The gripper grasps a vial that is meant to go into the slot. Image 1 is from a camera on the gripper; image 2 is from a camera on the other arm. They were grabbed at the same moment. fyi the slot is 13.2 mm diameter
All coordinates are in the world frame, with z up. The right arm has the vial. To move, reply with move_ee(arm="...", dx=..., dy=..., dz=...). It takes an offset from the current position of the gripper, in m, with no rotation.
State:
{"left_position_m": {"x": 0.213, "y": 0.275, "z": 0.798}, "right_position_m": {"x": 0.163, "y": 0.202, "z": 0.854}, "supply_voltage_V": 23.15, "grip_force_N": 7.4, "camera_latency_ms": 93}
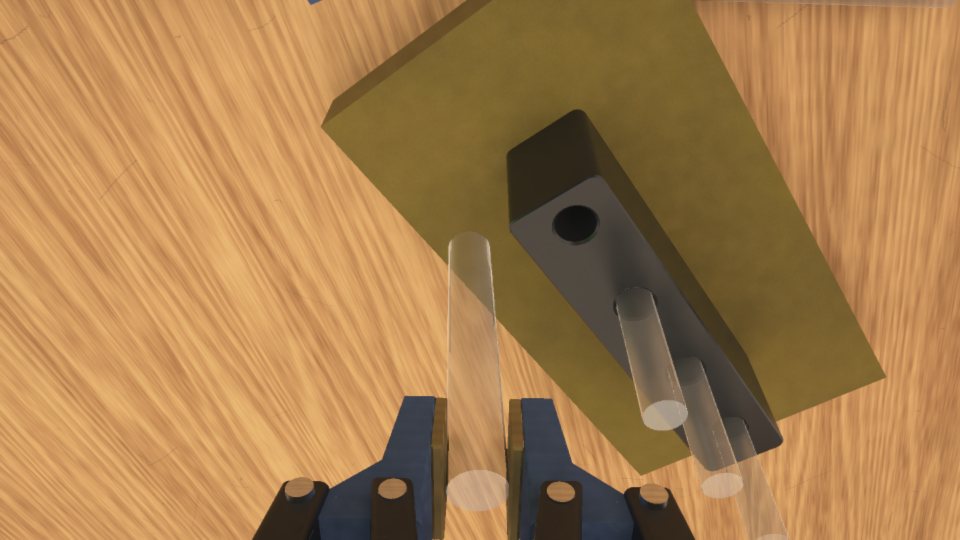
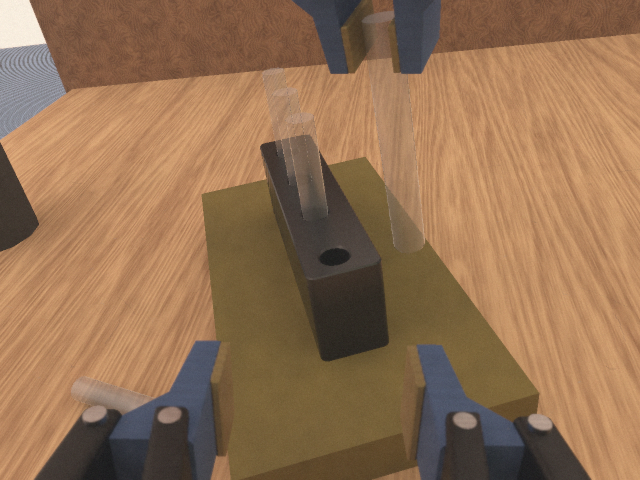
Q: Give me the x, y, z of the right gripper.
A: {"x": 0.163, "y": 0.202, "z": 0.854}
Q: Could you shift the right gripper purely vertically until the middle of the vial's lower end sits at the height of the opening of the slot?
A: move_ee(arm="right", dx=0.000, dy=0.000, dz=-0.008)
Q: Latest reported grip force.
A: 7.4 N
